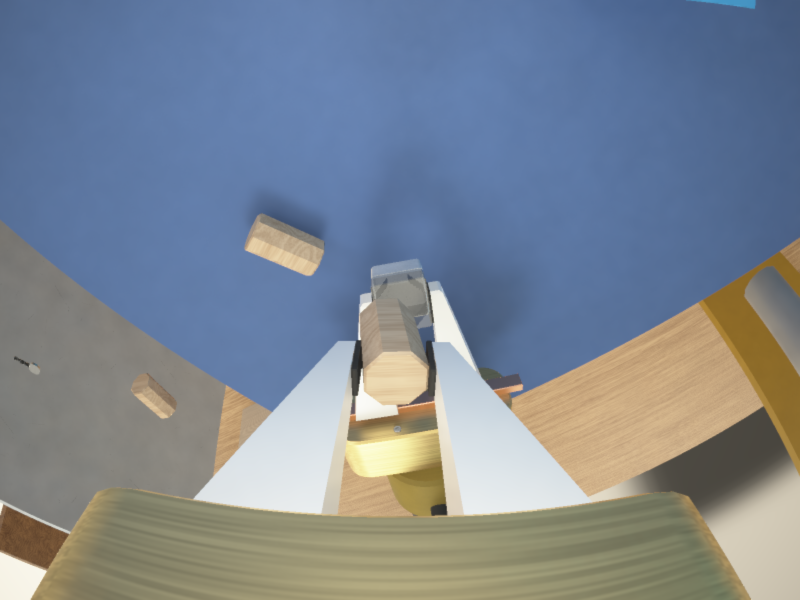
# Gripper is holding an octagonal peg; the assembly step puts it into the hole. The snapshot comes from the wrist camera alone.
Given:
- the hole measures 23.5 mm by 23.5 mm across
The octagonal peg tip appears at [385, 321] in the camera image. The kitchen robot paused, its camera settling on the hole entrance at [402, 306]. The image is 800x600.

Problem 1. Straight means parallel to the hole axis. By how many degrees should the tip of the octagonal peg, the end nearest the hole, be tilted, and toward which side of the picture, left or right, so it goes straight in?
3.2° to the right
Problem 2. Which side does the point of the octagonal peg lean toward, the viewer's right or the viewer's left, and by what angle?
The viewer's left, 3.2°
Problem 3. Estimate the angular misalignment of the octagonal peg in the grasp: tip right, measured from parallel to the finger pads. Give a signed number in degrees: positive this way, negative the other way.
-6.0
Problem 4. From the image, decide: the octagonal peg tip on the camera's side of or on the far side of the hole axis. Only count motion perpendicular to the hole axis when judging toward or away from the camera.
Camera's side
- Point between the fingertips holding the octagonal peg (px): [393, 352]
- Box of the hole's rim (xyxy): [376, 282, 427, 329]
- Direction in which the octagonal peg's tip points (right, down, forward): [-0.11, -0.42, 0.90]
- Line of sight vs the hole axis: 24.5°
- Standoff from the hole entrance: 26.4 mm
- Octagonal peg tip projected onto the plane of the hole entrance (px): [384, 296]
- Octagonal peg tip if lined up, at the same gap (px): [406, 333]
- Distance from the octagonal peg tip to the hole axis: 10.0 mm
